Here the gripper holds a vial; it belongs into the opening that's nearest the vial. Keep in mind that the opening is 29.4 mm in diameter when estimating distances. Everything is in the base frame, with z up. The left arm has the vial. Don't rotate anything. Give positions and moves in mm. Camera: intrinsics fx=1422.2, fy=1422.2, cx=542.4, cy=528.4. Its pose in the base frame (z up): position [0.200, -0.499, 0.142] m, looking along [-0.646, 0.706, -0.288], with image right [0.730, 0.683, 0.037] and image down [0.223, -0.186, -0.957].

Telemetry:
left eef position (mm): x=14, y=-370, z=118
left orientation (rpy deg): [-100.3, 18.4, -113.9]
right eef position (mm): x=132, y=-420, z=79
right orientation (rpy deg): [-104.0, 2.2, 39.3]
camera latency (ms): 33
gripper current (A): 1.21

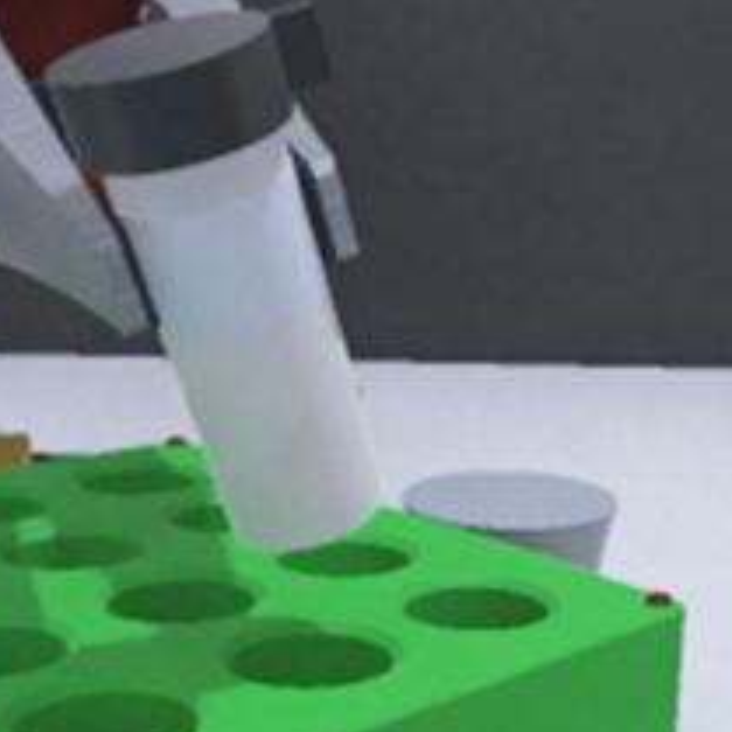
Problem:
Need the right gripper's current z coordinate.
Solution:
79
